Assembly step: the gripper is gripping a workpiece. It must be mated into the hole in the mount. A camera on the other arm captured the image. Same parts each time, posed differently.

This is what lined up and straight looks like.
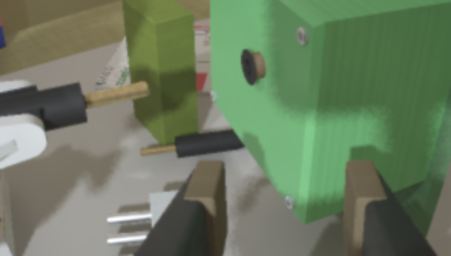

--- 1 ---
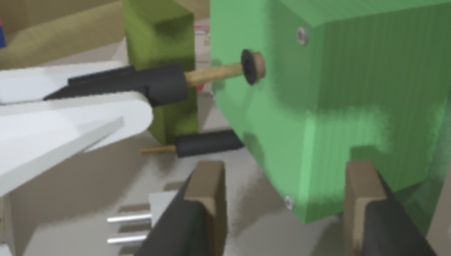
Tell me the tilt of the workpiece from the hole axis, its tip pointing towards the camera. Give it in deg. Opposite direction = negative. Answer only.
0

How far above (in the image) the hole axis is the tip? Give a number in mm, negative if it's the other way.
0.0

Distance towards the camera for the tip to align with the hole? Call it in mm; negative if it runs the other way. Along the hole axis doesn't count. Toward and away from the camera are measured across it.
0.1

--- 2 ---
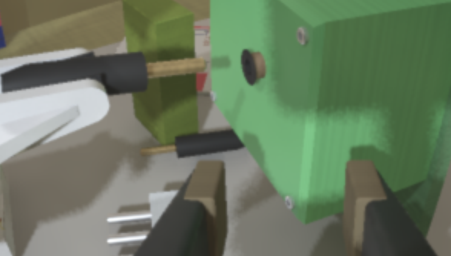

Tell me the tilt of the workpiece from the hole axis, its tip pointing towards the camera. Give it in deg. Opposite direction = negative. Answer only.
-4

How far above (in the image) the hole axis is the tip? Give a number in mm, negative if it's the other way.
3.2

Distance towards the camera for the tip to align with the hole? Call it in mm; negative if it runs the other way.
1.4

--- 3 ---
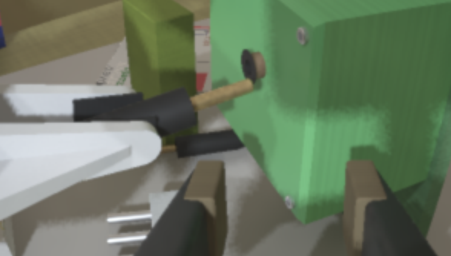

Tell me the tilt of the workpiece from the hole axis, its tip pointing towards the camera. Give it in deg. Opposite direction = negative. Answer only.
6

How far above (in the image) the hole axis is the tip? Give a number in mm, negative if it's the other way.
-4.9

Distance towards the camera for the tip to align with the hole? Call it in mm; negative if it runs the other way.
-7.9

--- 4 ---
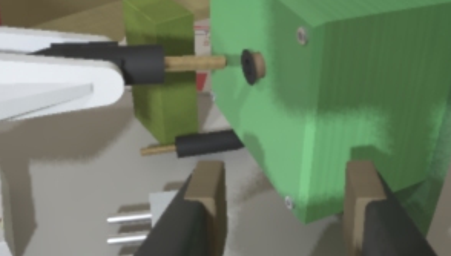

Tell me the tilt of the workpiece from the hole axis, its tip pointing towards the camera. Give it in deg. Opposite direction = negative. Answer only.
2

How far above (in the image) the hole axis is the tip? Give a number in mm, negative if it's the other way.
2.6

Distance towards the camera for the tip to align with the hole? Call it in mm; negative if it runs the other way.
-1.1

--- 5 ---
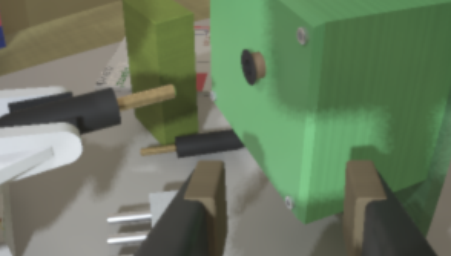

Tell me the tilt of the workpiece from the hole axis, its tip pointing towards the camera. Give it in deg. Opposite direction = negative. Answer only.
-3

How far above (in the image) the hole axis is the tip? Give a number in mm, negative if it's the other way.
-2.2

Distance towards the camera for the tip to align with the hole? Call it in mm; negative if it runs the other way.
9.1

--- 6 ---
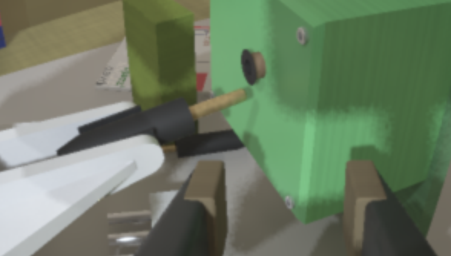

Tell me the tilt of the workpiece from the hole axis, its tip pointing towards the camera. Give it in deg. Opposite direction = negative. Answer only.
2

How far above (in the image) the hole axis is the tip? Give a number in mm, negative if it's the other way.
-7.3

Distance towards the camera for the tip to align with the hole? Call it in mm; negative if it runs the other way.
3.0

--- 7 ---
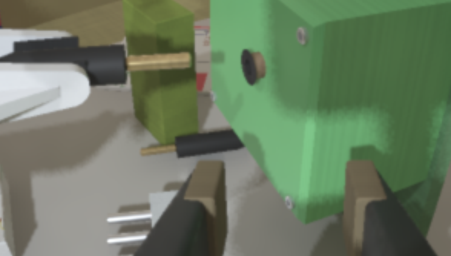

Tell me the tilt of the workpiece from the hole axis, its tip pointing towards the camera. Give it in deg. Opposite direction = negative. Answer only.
12

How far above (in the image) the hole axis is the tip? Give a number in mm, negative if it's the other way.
5.1

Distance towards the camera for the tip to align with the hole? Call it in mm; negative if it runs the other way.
-2.5
